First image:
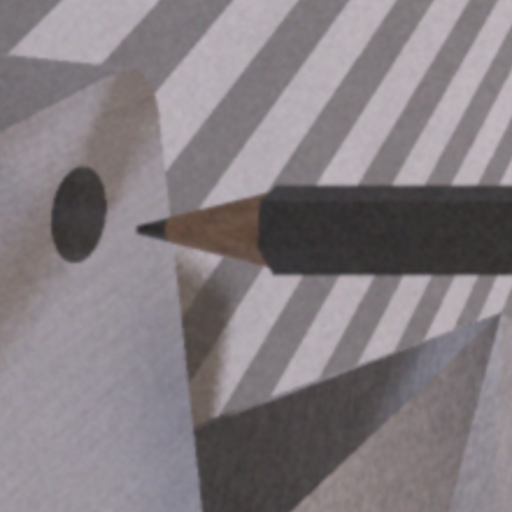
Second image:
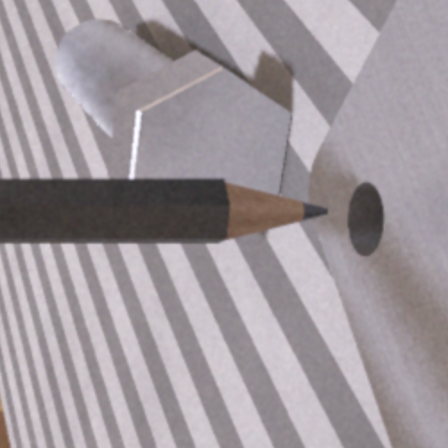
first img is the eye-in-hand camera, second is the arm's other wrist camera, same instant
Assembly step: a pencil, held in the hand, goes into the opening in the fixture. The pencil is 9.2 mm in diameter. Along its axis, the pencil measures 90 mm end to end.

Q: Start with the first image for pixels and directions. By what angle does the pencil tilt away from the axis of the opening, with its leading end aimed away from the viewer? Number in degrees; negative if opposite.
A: -1
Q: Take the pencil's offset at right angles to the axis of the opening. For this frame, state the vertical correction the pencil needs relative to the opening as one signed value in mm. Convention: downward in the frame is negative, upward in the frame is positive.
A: +0.9 mm
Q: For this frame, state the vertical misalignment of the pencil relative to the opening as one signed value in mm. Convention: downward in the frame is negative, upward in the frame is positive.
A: -0.9 mm
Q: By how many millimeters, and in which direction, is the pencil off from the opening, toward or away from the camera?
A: 0.8 mm away from the camera
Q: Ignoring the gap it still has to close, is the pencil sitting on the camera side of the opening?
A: No
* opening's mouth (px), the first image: (79, 214)
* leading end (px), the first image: (137, 229)
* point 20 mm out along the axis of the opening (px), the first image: (276, 236)
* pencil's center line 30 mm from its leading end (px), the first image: (436, 229)
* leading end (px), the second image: (326, 211)
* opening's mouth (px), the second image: (365, 219)
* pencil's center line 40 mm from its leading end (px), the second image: (20, 211)
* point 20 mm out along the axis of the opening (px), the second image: (218, 217)
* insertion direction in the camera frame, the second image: [0.99, 0.01, 0.11]
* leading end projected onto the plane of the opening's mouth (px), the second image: (367, 211)
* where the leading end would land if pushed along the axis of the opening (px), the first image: (82, 223)
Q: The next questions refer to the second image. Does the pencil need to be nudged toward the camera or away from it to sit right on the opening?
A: Away from it
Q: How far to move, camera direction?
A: 0.6 mm away from the camera.
